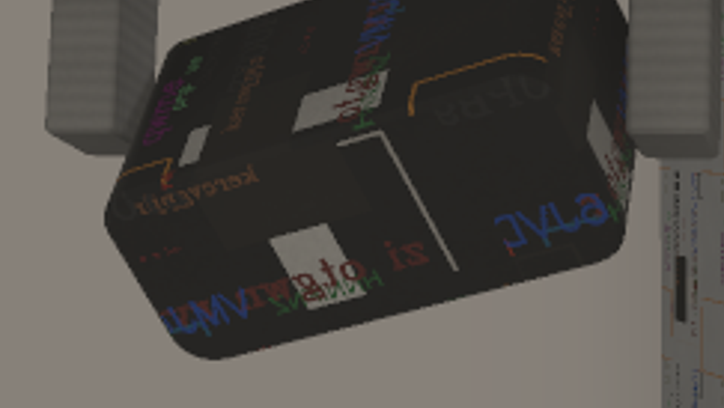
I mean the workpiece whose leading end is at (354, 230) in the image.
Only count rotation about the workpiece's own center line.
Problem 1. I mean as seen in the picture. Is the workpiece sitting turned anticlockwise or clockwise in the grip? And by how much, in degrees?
Anticlockwise, 18.9°
